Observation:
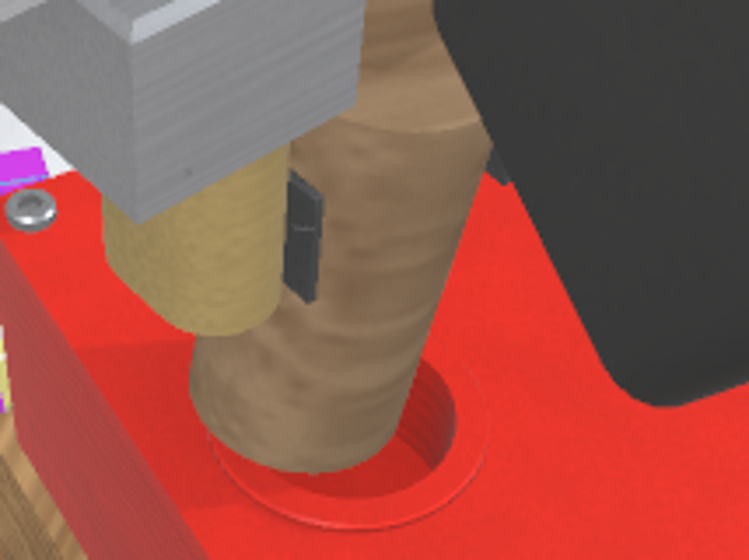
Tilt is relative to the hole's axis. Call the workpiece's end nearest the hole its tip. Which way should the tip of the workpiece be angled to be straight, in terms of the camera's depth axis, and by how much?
Away from the camera, 2°

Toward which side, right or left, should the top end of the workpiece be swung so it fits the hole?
left

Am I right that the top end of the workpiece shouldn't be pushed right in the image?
Yes

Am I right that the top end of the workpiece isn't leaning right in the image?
No

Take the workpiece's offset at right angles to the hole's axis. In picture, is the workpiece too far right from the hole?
No
